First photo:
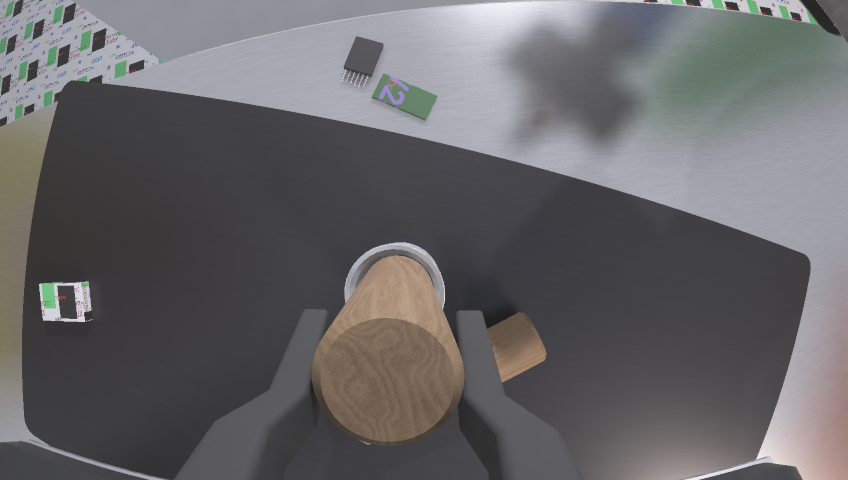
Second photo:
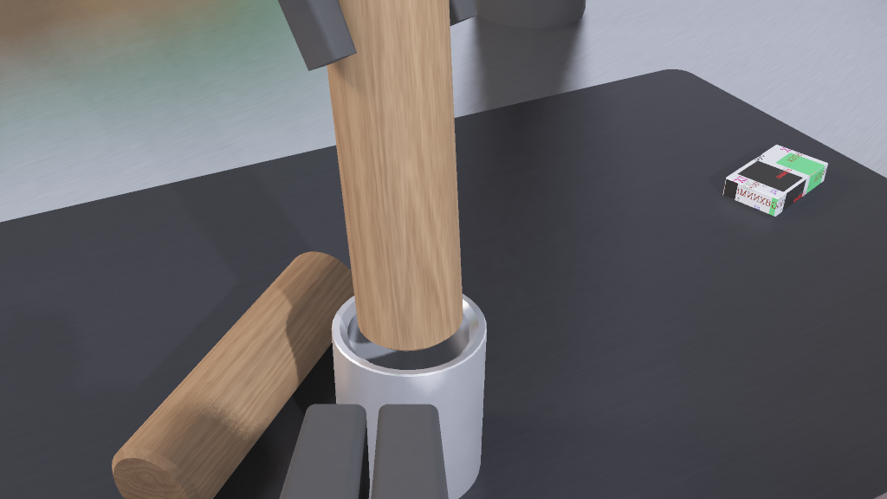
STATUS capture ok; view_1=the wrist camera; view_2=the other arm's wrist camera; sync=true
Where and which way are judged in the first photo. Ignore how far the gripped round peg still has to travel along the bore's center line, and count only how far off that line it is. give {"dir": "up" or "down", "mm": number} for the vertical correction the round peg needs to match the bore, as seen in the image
{"dir": "down", "mm": 2.4}

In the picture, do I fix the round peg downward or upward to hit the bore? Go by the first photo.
Fix it downward in the picture.

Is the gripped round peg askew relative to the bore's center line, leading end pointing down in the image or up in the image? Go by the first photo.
up

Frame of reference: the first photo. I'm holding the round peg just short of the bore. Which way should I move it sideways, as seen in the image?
Left.

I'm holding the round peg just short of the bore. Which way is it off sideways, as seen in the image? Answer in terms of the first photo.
Right.

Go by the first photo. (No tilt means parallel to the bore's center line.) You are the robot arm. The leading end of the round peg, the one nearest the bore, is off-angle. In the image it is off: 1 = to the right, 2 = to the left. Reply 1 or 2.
2

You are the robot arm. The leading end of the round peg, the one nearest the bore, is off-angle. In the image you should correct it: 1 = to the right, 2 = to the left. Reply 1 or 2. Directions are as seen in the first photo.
1
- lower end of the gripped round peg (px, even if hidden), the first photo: (397, 289)
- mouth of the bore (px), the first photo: (394, 294)
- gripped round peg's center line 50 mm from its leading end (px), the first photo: (394, 316)
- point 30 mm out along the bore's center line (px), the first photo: (388, 305)
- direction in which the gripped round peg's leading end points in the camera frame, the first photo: [-0.04, -0.05, 1.00]
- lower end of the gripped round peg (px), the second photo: (410, 322)
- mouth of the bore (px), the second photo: (409, 324)
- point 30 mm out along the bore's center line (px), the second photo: (408, 231)
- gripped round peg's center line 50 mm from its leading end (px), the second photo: (397, 156)
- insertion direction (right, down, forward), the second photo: [-0.01, 0.83, 0.55]
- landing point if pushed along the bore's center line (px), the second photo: (410, 330)
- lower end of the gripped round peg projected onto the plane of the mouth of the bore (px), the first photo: (397, 288)
